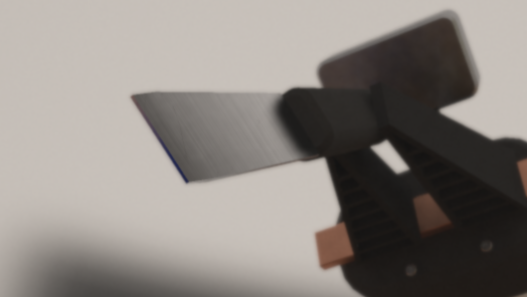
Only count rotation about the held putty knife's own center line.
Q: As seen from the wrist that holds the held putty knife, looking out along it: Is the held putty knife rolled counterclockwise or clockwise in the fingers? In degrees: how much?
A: clockwise, 13°

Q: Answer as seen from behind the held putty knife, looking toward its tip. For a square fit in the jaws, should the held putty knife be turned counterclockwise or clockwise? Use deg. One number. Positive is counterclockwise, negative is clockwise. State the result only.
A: 13

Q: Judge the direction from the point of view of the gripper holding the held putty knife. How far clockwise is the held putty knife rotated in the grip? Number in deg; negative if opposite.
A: 13
